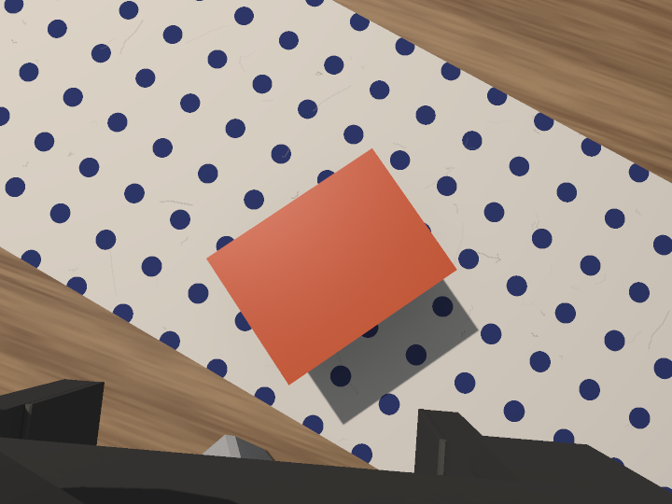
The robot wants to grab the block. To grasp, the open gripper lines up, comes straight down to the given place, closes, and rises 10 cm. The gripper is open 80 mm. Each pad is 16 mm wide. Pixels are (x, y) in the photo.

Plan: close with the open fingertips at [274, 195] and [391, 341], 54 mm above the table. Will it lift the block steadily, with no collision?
Yes.
